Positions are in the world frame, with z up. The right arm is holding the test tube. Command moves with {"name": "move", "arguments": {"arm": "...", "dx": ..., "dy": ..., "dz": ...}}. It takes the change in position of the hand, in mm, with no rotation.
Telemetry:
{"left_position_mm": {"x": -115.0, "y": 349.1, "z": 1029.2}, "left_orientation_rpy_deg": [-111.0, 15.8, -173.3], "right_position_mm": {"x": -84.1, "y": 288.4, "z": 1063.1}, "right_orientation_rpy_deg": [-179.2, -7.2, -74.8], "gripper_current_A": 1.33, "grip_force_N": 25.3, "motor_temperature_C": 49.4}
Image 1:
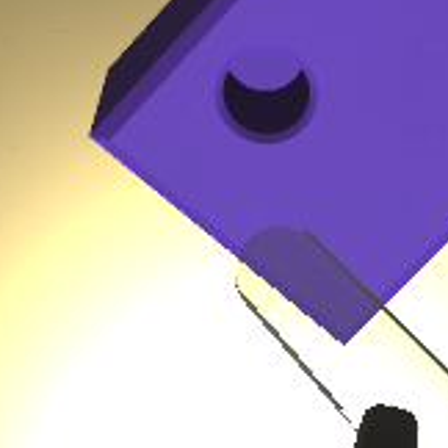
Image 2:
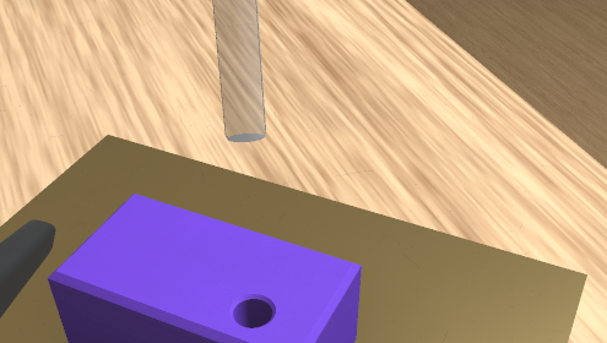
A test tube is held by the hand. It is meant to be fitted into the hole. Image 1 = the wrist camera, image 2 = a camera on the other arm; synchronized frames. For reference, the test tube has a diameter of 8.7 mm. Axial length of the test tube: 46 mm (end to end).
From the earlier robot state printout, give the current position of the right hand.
{"x": -84.1, "y": 288.4, "z": 1063.1}
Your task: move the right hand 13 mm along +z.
{"name": "move", "arguments": {"arm": "right", "dx": 0.0, "dy": 0.0, "dz": 13.0}}
